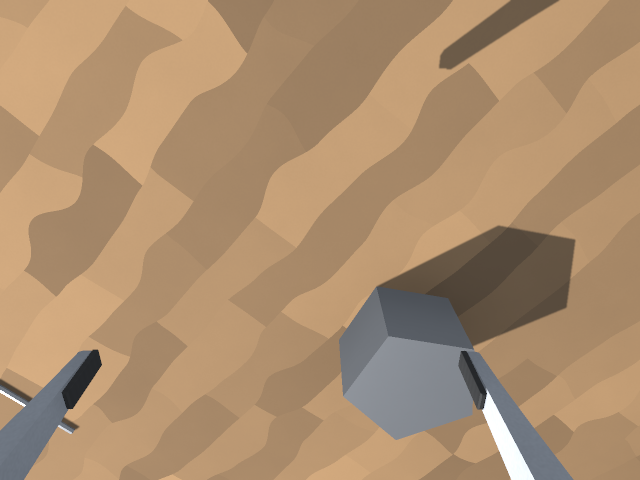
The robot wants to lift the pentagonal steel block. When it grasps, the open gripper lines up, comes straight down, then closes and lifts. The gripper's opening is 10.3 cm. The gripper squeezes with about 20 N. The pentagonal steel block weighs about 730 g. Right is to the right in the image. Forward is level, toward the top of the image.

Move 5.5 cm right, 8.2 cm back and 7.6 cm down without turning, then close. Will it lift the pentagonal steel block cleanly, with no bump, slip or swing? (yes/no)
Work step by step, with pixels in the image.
Open fingertips: (304, 385) and (500, 385)
Their height above the table: 1.0 cm
Way in: clear.
The fingers overlap it by 3.0 cm from their tips.
They meet a corner or a slope.
That's too steep for friction to hold.
Answer: no

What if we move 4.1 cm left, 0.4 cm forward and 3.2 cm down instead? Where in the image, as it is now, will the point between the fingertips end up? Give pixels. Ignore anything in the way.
(168, 289)

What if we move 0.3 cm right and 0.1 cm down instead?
(291, 354)
